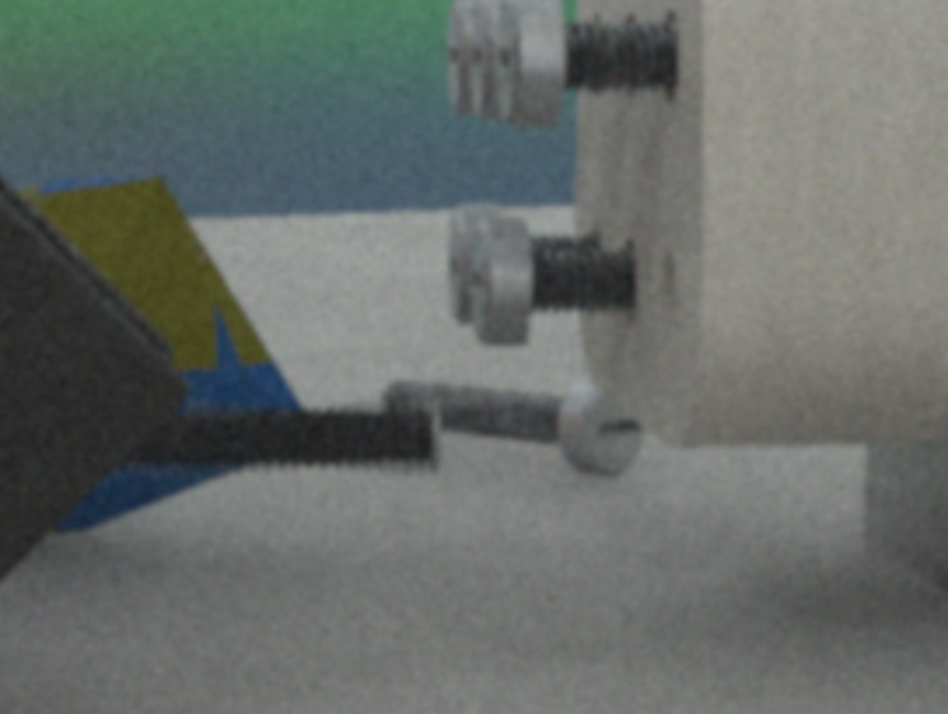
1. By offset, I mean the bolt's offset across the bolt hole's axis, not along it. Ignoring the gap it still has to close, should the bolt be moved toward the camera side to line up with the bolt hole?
No

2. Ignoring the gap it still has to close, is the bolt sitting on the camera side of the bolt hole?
Yes

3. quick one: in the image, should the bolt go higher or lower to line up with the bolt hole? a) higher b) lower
a

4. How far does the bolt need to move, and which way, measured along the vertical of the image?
9 mm toward the top
